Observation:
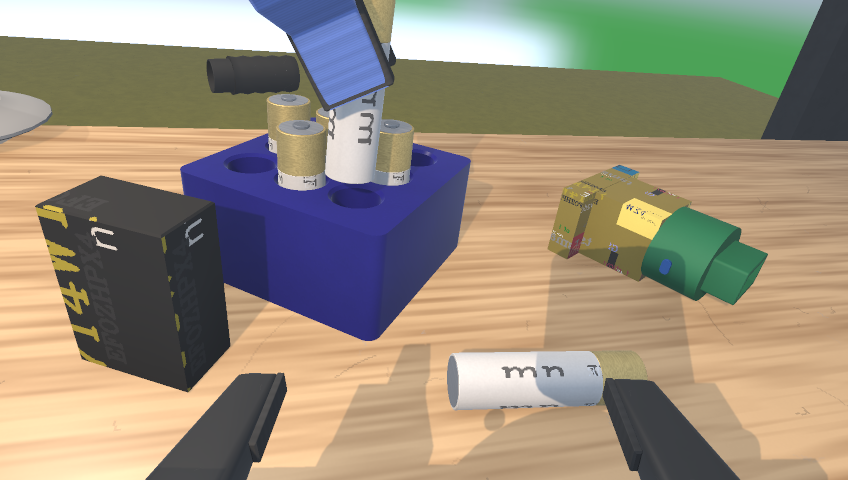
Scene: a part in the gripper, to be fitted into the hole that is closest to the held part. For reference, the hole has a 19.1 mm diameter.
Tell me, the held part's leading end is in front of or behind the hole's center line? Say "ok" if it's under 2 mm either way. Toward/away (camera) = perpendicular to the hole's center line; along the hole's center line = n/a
ok

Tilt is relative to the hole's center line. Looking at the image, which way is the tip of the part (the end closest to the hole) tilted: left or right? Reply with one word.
left

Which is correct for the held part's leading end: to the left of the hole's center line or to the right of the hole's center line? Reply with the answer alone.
Left

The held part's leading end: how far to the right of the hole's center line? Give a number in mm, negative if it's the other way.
-2.8

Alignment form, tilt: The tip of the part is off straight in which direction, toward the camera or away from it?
The tip is off straight by 4° toward the camera.
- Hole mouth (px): x=356, y=195
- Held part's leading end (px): x=349, y=175
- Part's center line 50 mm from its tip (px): x=363, y=33
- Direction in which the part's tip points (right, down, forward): [-0.15, 0.88, 0.44]
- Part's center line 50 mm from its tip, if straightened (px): x=354, y=33
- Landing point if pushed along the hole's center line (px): x=349, y=195
